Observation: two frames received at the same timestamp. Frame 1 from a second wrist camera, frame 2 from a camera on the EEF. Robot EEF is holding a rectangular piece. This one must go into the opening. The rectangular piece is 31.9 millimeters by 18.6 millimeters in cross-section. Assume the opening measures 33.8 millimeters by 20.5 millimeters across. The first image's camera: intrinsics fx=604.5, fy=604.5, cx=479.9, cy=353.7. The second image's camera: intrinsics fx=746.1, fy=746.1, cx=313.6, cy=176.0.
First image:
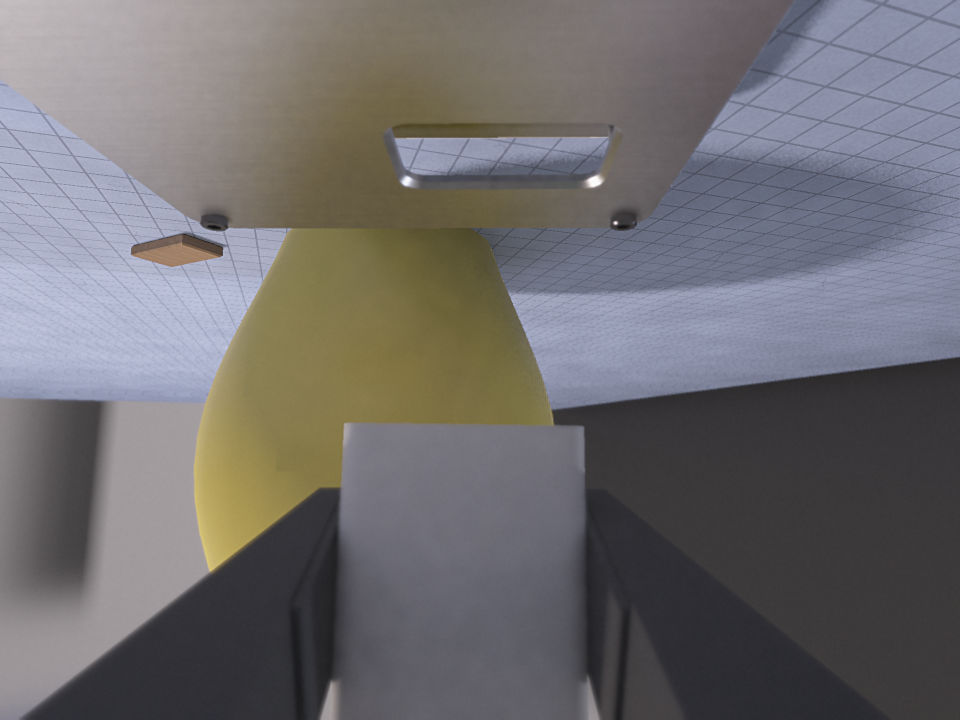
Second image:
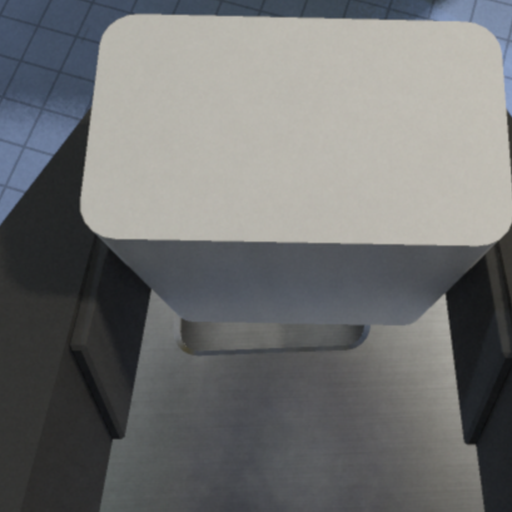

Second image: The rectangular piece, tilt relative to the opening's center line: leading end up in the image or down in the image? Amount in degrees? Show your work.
Leading end at (299, 250)
30 mm back along its center line: (299, 173)
If it were straight, that would be at (298, 168)
The difference has a component of 5.5 px down in the image
At about 10.28 px/mm, that's 5.5 / 10.28 = 0.5 mm
Its rear end leans asin(0.5 / 30) = 1° that way, so its leading end points up in the image
=> 1° up

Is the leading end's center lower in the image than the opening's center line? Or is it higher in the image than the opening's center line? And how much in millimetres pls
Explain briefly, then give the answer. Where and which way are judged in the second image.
Leading end at (299, 250), opening at (271, 290)
Gap along the axis ≈ 42.9 mm
Pushed straight in, it lands at (300, 309)
Its miss has a component of 18.9 px down in the image
Scale that way ≈ 5.43 px/mm
Offset = 18.9 / 5.43 = 3.5 mm
=> 3.5 mm lower

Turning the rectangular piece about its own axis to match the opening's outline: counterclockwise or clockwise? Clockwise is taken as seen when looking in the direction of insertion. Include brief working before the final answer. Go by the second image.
Across its leading end, its midline runs from (175, 248) to (423, 253)
Matched to the opening, that would run from (175, 255) to (422, 246)
So it's rolled about 3° clockwise
=> counterclockwise

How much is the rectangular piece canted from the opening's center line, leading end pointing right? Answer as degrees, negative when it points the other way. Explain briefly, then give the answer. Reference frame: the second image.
Leading end at (299, 250)
30 mm back along its center line: (299, 173)
If it were straight, that would be at (298, 168)
The difference has a component of 1.1 px right
At about 10.99 px/mm, that's 1.1 / 10.99 = 0.1 mm
Its rear end leans asin(0.1 / 30) = 0° that way
=> 0

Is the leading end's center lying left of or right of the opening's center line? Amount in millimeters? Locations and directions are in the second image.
5.4 mm right

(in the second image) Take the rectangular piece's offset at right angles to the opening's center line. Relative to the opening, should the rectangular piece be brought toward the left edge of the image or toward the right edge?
It should be brought toward the left edge.
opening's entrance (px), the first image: (501, 159)
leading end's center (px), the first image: (464, 427)
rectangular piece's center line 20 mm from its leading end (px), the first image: (462, 572)
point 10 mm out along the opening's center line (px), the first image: (501, 219)
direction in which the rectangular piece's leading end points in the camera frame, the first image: [0.01, -0.99, 0.17]
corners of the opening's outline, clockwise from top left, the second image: (180, 240), (359, 234), (366, 343), (178, 351)
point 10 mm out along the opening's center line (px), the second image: (269, 279)
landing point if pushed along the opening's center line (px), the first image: (468, 148)

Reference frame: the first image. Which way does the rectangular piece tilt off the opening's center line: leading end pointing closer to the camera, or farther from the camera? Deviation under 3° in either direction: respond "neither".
neither

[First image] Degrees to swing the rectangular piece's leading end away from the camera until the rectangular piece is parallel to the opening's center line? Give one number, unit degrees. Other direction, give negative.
-1
